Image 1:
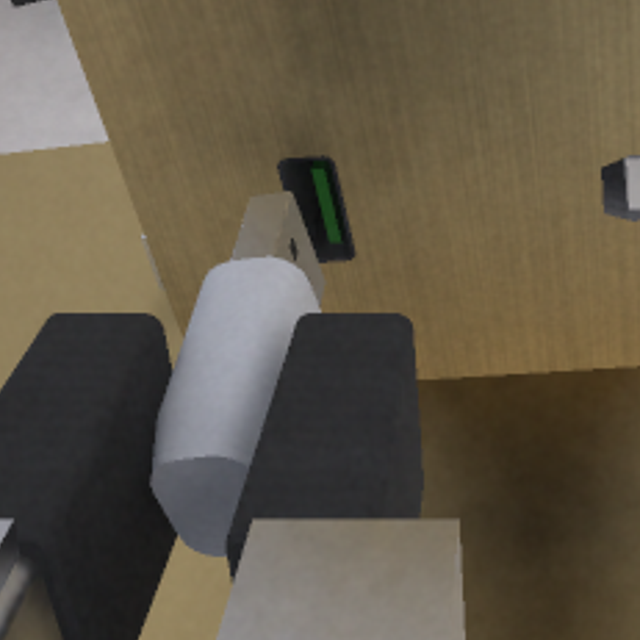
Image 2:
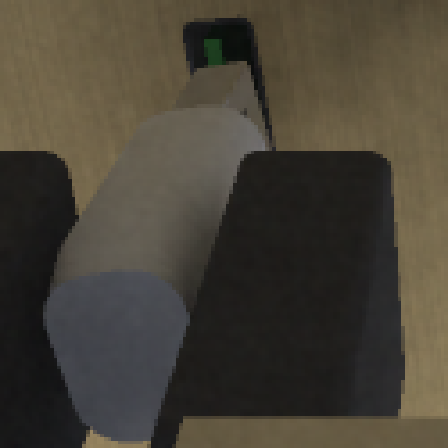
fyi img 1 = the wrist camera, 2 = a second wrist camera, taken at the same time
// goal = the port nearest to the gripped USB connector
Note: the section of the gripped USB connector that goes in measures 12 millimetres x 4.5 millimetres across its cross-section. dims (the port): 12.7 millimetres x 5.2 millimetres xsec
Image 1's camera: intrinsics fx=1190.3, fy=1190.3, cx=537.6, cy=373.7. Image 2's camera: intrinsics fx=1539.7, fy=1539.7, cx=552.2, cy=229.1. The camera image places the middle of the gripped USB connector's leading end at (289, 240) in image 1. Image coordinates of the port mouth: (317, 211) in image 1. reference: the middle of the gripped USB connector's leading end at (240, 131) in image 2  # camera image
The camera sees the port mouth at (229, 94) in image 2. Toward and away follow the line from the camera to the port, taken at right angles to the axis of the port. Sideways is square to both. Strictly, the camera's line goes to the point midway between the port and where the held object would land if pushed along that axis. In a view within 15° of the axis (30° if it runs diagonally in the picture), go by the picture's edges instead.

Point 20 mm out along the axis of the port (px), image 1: (289, 329)
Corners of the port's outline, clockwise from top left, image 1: (280, 163), (329, 159), (352, 256), (306, 260)
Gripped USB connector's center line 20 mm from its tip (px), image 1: (255, 368)
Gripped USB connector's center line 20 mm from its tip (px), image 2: (188, 236)
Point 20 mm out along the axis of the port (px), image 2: (179, 188)
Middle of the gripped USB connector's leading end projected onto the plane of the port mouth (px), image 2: (253, 103)
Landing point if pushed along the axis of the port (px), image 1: (298, 205)
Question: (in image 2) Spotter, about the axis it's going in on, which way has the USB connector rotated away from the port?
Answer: Counterclockwise
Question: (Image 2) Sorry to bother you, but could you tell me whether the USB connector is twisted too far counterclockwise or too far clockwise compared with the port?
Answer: Counterclockwise
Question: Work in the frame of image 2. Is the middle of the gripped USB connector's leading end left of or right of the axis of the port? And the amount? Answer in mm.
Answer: 2 mm right
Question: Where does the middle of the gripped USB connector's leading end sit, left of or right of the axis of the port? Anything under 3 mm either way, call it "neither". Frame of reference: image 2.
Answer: neither
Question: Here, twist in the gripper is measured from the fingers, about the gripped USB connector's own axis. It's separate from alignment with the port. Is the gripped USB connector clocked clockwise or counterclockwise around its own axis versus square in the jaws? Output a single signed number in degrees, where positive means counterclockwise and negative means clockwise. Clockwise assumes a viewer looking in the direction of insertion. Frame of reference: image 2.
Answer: 10
